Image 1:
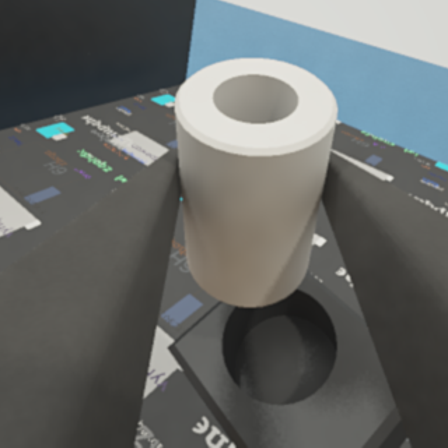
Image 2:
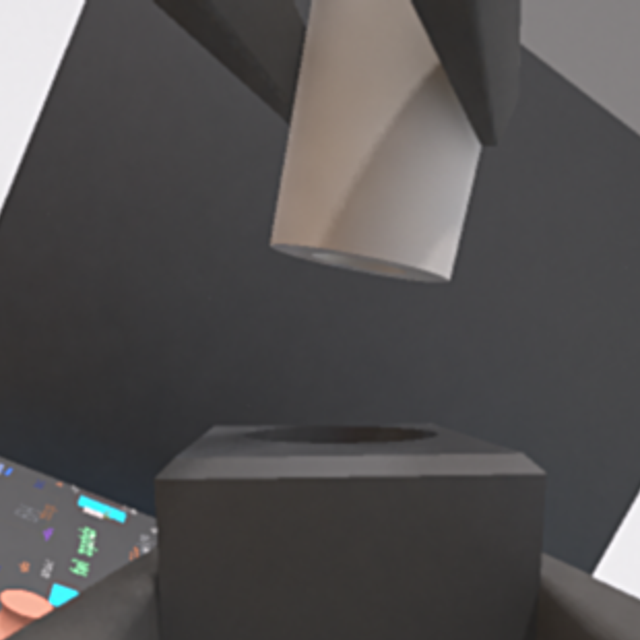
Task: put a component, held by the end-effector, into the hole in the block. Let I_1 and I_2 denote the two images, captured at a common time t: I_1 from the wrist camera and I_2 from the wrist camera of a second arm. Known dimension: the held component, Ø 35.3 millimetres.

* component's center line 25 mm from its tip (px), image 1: (250, 190)
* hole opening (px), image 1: (278, 339)
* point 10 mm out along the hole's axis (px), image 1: (273, 325)
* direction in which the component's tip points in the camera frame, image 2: [-0.19, 0.95, 0.25]

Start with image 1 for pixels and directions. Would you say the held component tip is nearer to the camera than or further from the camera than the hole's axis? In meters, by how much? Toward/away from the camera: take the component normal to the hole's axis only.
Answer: 0.013 m further
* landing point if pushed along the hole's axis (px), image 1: (263, 302)
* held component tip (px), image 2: (359, 263)

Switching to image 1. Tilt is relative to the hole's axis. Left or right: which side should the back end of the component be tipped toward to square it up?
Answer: Left
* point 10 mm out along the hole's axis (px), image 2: (339, 379)
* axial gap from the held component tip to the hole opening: 0.032 m
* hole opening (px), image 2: (339, 433)
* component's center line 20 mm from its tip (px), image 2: (381, 153)
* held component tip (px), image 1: (247, 249)

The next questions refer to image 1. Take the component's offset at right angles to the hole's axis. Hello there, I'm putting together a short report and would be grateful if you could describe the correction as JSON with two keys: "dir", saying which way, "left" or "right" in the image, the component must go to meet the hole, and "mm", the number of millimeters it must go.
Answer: {"dir": "right", "mm": 1}
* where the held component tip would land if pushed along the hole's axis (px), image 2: (358, 428)
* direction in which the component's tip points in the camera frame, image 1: [0.00, 0.80, 0.61]

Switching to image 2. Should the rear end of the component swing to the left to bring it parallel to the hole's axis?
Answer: yes
